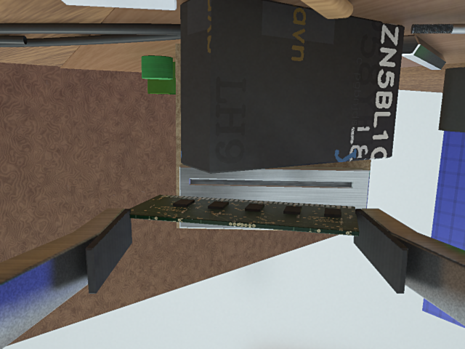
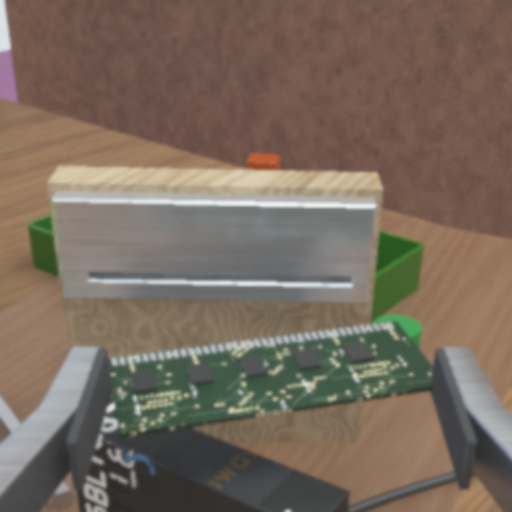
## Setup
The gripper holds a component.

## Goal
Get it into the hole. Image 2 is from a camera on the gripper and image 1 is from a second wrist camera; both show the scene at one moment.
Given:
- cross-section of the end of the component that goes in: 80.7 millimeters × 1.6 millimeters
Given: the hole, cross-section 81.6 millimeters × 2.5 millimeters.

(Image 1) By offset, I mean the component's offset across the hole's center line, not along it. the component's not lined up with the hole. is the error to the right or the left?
to the left
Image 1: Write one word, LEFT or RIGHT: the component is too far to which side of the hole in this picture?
LEFT
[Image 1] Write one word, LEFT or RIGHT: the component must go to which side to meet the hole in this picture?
RIGHT
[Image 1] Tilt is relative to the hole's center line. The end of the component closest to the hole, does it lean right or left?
It leans right.
